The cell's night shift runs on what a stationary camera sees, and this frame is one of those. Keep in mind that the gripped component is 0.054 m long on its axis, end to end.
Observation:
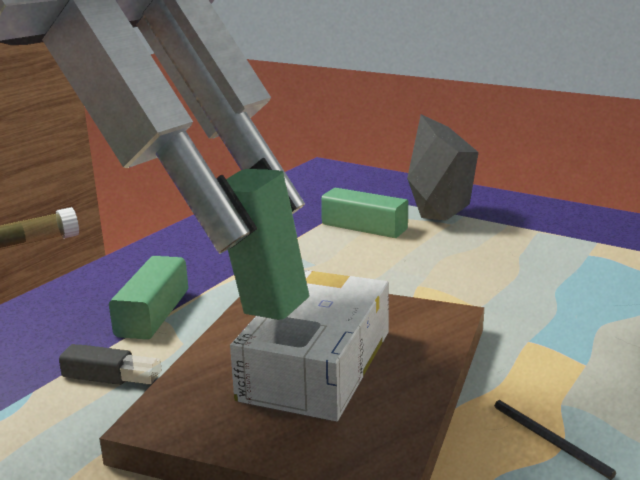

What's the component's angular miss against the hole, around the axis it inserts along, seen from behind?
13 degrees clockwise

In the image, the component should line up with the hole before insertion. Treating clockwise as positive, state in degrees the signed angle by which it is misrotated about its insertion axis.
+13°

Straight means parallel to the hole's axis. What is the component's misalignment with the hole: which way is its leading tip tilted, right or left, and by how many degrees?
Right, 9 degrees

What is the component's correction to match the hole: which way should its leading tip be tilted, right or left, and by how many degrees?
Left, 9 degrees

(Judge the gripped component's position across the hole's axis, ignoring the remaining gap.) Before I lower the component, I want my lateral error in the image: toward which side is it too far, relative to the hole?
The left.

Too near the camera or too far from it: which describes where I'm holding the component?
Too far from it.
